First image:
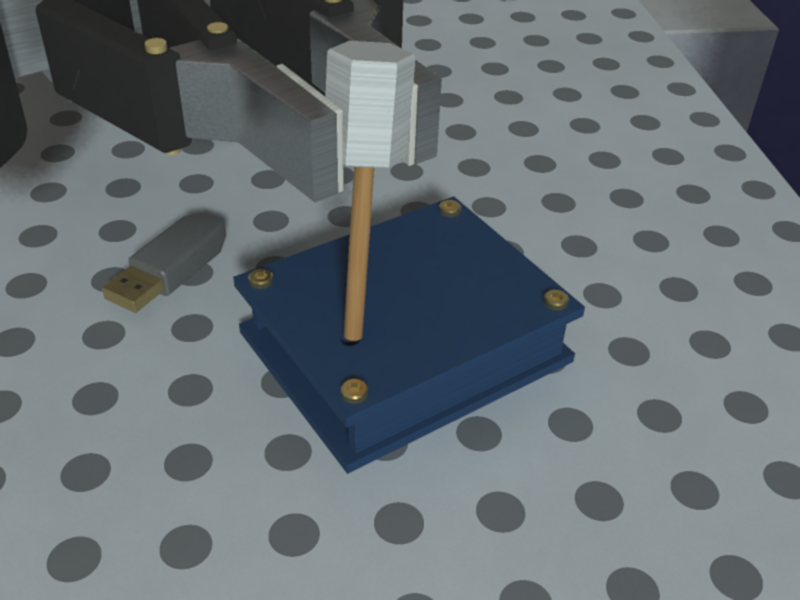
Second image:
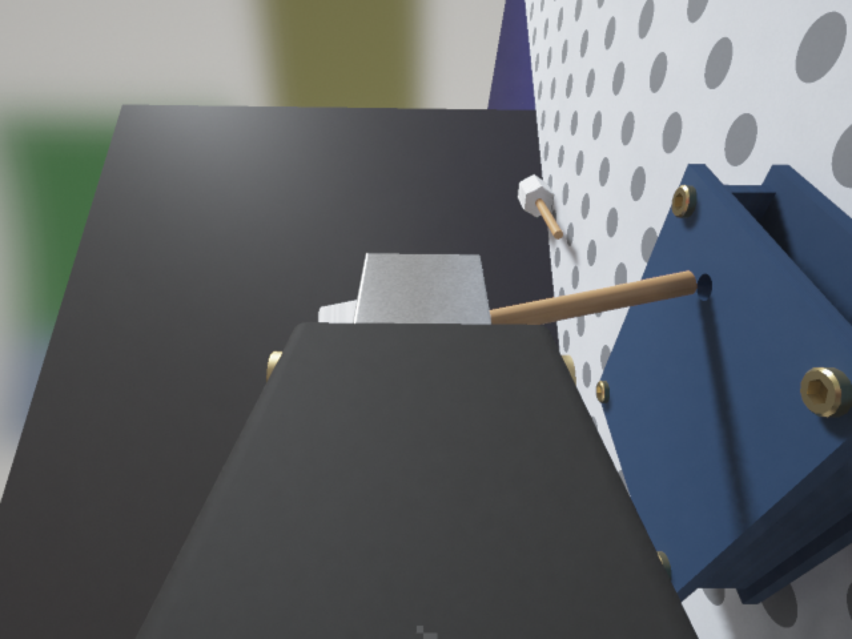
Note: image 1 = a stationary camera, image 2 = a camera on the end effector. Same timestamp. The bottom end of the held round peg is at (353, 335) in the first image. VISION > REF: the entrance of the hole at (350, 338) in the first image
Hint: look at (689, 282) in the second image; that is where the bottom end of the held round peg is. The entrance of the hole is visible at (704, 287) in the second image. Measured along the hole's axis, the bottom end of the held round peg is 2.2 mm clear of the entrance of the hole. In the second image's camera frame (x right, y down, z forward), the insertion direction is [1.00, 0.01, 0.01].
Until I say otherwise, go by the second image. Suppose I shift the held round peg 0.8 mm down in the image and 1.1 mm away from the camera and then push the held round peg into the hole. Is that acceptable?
No. That move goes the wrong way. Swing the held round peg's back end 12° up in the image, pivoting on its leading end. Shift the held round peg 0.8 mm down in the image and 1.1 mm toward the camera. Then slide it straight in.
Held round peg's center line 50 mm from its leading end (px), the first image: (365, 142)
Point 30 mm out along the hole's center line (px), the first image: (348, 243)
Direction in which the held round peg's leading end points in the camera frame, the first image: [-0.09, 0.86, 0.50]
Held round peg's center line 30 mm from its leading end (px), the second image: (535, 313)
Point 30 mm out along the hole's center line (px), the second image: (545, 285)
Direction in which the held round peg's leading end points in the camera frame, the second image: [0.98, -0.20, 0.00]
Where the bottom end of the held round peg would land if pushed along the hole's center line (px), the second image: (701, 282)
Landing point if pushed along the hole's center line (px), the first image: (353, 342)
